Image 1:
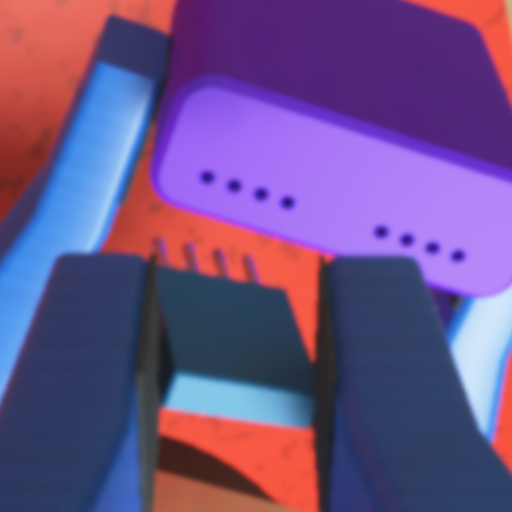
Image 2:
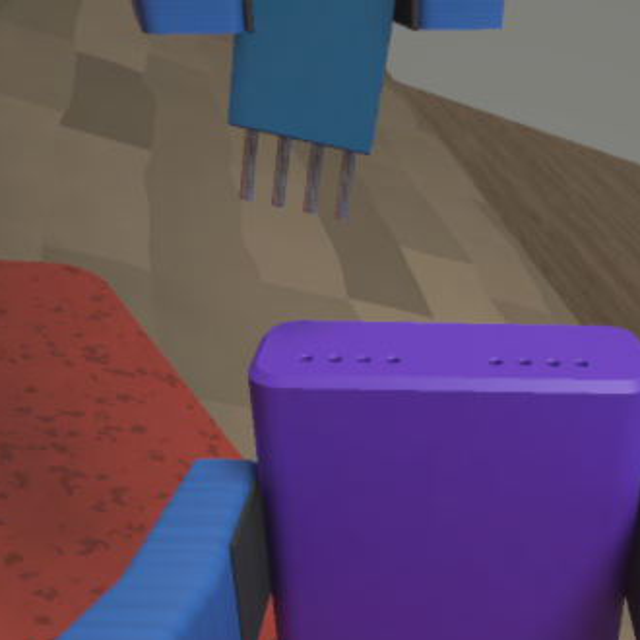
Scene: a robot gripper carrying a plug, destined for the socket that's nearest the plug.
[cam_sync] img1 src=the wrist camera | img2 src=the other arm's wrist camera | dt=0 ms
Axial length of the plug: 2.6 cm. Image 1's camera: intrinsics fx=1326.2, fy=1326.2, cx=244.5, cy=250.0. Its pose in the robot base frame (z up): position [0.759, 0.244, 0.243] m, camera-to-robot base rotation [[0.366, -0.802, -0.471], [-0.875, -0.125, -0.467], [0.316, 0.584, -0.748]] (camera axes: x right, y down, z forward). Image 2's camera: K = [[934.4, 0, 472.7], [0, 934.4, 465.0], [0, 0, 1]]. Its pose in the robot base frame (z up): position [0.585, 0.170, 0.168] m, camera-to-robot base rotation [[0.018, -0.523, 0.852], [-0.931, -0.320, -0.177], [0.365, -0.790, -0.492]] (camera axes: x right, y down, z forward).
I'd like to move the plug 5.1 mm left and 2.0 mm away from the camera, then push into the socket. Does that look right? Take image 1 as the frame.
Not yet. That move goes the wrong way. Tilt the plug's back end 10° left and 3° toward the camera, pivoting on its tip. Shift the plug 5.1 mm right and 2.0 mm away from the camera. Then push it straight in.
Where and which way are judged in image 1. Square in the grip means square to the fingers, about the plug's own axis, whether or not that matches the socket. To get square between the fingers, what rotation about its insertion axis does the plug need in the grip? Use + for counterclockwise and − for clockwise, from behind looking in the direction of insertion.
19°
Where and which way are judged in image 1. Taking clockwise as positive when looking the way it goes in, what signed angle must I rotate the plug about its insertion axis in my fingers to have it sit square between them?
-19°
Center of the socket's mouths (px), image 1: (247, 190)
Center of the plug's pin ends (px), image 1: (202, 249)
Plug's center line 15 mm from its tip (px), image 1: (224, 331)
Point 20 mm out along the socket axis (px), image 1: (247, 275)
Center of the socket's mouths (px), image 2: (349, 359)
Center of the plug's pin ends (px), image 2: (293, 208)
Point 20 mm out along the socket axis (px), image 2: (341, 193)
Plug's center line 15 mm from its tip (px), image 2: (310, 67)
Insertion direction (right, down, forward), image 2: [-0.03, 0.85, 0.52]
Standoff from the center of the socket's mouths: 18.1 mm
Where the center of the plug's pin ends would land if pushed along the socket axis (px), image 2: (304, 357)
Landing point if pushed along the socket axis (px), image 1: (206, 174)
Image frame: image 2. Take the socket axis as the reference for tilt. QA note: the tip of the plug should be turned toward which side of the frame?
Right
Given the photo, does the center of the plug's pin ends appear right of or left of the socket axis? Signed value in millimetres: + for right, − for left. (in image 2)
-5.4
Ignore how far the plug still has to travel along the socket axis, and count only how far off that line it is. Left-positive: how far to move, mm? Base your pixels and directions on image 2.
-5.4 mm
